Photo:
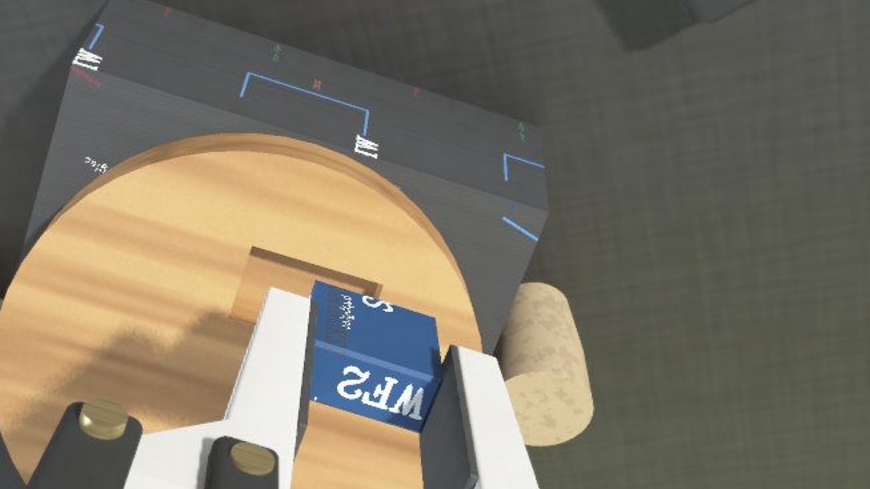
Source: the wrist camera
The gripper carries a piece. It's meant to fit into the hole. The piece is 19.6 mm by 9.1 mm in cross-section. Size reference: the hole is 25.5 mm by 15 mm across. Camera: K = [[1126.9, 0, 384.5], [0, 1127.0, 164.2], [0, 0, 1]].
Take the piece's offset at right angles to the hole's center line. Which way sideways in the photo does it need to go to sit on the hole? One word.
left
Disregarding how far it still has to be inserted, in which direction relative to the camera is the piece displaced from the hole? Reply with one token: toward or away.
toward
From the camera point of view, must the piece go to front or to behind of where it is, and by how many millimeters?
To behind, 11 mm
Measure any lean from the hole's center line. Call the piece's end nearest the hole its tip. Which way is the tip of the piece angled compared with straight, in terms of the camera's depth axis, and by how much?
Toward the camera, 2°
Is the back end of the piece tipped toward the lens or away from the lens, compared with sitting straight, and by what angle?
Away from the lens, 2°
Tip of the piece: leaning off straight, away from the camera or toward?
Toward
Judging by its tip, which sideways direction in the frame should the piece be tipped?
Left
